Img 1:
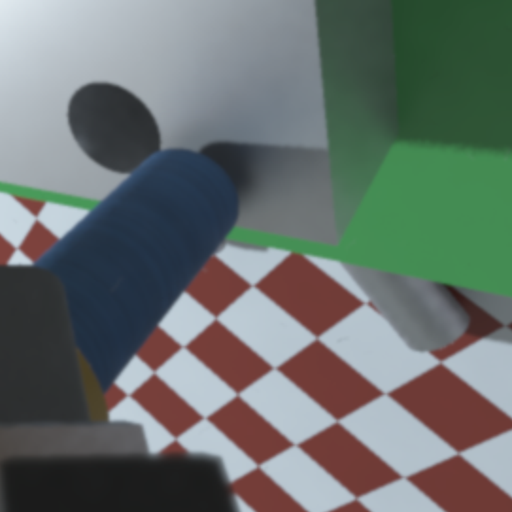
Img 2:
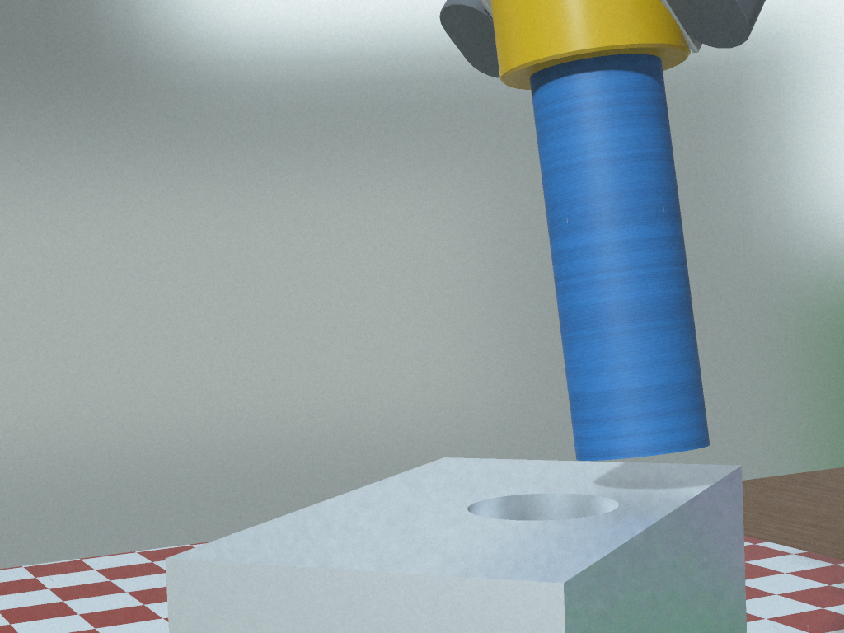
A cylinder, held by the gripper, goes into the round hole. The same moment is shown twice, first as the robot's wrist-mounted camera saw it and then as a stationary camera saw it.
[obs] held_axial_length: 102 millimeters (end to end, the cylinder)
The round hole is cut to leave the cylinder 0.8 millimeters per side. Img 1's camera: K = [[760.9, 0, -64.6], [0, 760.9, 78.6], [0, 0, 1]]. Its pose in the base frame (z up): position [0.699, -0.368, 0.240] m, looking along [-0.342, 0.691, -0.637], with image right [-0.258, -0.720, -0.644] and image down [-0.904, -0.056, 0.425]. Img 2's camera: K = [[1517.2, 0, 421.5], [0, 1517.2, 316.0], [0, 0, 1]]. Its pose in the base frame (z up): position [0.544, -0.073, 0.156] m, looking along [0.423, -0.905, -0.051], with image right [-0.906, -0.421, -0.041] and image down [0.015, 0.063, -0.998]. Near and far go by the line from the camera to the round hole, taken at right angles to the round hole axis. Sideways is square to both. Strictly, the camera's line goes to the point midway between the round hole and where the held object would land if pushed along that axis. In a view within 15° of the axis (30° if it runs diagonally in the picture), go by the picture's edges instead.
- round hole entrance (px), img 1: (112, 128)
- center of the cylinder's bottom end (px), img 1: (186, 196)
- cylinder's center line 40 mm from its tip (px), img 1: (87, 303)
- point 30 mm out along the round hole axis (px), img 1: (34, 202)
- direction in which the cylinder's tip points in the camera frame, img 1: [0.63, -0.33, 0.70]
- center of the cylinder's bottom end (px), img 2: (642, 452)
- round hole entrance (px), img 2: (542, 506)
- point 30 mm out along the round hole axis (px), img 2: (535, 304)
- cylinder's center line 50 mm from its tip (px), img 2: (603, 135)
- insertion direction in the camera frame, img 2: [0.04, 1.00, 0.05]
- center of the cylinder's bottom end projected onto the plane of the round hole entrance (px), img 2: (644, 488)
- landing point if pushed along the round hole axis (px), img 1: (198, 181)
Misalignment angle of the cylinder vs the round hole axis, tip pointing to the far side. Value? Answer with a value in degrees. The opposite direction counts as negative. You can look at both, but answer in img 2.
-4.6
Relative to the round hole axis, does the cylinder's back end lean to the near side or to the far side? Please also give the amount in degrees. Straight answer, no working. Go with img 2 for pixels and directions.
far side, 4.6°
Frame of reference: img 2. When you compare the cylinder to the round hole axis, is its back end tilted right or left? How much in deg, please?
left, 5.0°
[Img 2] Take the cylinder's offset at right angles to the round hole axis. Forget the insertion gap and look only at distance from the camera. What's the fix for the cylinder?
Move it toward the camera.
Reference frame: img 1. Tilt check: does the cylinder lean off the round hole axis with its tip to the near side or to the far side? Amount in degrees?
far side, 6.4°
